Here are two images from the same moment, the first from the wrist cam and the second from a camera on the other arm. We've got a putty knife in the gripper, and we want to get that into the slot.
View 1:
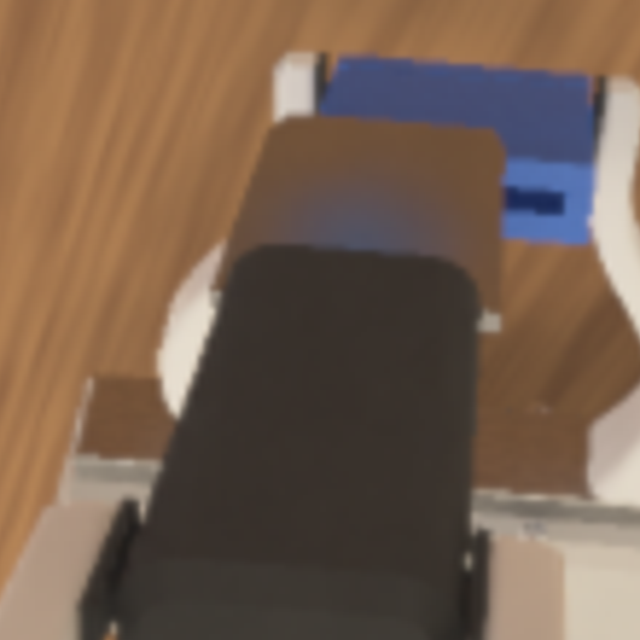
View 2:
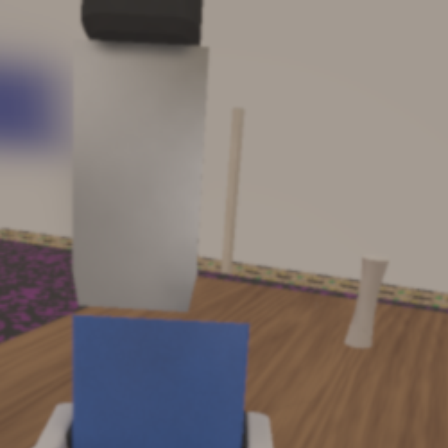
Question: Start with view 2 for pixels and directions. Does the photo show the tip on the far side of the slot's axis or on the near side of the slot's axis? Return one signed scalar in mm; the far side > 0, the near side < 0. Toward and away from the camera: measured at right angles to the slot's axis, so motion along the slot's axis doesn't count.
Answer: 10
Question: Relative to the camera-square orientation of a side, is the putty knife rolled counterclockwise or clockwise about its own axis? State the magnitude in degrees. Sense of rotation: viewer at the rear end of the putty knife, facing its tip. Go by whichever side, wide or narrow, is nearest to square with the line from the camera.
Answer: clockwise, 8°
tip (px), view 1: (390, 124)
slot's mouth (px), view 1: (449, 194)
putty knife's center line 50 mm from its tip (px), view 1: (356, 302)
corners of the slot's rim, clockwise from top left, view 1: (334, 172), (566, 191), (563, 216), (333, 196)
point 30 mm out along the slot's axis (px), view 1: (436, 290)
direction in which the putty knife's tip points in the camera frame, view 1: [0.04, -0.56, 0.83]
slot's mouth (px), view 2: (163, 319)
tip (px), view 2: (133, 308)
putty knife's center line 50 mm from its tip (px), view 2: (141, 56)
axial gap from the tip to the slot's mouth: 2 mm
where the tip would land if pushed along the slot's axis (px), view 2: (133, 319)
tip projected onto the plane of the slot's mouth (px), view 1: (392, 118)
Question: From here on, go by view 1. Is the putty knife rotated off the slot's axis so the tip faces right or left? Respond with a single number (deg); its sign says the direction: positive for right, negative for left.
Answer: -1
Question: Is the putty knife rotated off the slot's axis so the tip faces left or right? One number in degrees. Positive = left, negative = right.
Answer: 1
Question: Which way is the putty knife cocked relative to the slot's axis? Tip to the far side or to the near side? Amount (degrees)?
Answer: near side, 1°
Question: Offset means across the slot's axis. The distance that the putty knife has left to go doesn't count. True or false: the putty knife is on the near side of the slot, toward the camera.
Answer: True
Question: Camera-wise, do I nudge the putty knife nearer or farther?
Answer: farther
